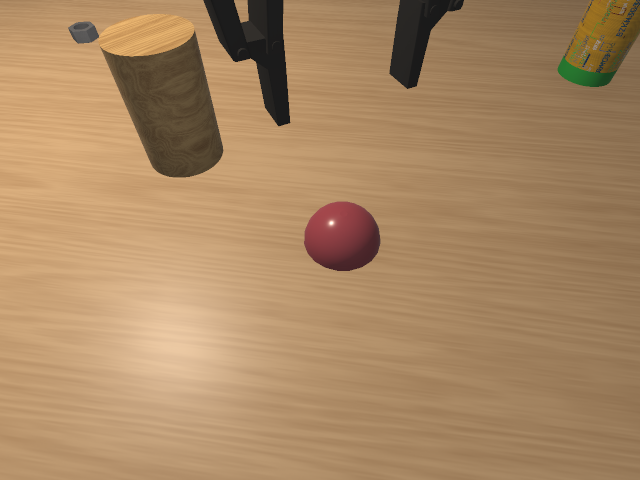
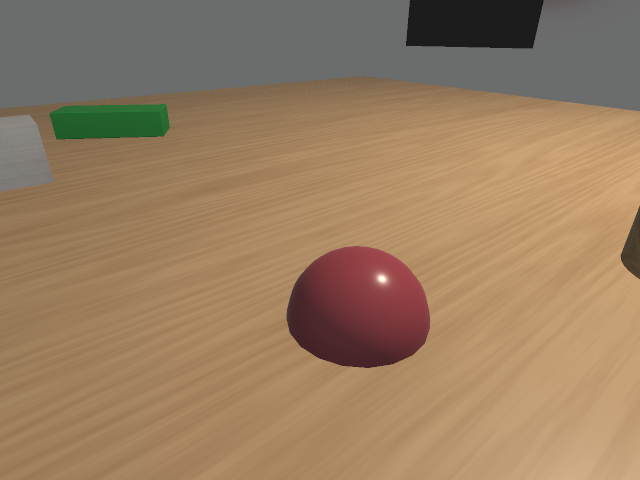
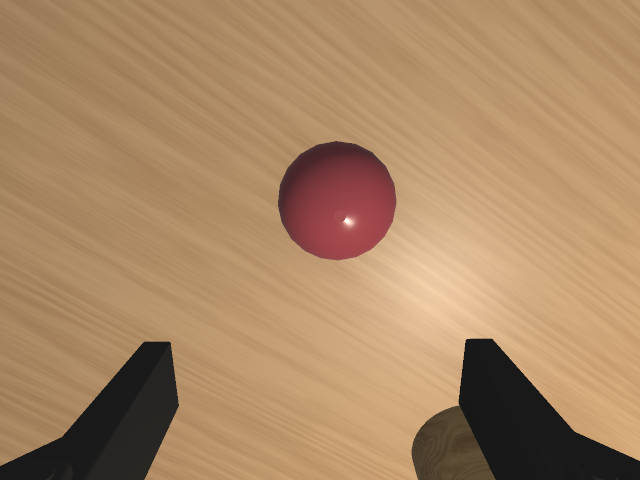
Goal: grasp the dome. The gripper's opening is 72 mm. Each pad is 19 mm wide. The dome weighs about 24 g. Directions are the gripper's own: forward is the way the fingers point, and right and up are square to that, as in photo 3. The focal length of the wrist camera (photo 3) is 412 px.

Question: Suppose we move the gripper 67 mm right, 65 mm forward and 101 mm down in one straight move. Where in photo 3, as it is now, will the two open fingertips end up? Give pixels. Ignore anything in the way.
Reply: (385, 471) and (536, 469)

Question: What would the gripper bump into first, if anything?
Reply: The cylinder

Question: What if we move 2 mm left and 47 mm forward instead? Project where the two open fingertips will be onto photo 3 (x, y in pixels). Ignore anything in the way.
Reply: (212, 294) and (412, 293)

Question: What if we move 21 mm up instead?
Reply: (164, 299) and (470, 296)

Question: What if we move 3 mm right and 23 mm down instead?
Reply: (194, 448) and (463, 445)

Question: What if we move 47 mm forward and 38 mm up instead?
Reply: (208, 190) and (425, 189)

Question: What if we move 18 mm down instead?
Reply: (182, 432) and (455, 429)

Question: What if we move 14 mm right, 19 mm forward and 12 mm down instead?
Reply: (246, 370) and (482, 368)

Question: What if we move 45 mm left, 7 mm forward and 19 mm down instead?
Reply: (30, 417) and (287, 415)
